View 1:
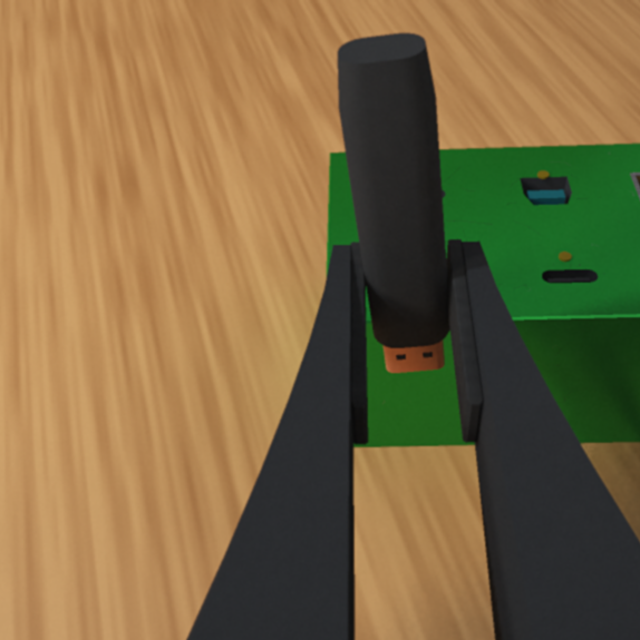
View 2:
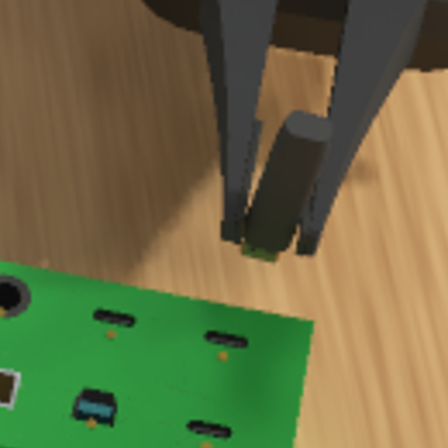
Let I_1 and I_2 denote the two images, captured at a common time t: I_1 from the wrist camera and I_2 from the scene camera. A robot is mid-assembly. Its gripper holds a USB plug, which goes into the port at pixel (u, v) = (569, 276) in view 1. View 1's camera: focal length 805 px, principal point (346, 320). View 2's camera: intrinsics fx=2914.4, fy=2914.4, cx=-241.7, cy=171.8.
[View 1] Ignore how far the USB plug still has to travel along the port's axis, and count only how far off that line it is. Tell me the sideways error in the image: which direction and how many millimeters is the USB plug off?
Left, 20.5 mm
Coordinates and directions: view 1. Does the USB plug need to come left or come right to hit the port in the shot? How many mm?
Right, 20.5 mm
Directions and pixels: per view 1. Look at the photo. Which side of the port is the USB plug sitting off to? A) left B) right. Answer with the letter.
A
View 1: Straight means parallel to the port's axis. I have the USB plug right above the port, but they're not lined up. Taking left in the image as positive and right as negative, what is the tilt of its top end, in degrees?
6°
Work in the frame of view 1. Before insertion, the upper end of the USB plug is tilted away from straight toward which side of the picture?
Left
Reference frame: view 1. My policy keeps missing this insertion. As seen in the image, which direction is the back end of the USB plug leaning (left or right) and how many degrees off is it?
Left, 6 degrees
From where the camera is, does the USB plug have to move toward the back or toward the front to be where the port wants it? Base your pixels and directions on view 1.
back
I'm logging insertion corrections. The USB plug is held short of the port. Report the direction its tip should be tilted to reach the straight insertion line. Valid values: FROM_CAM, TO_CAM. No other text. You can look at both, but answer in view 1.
FROM_CAM
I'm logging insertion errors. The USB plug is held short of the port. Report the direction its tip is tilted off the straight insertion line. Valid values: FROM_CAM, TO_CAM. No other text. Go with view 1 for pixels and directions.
TO_CAM
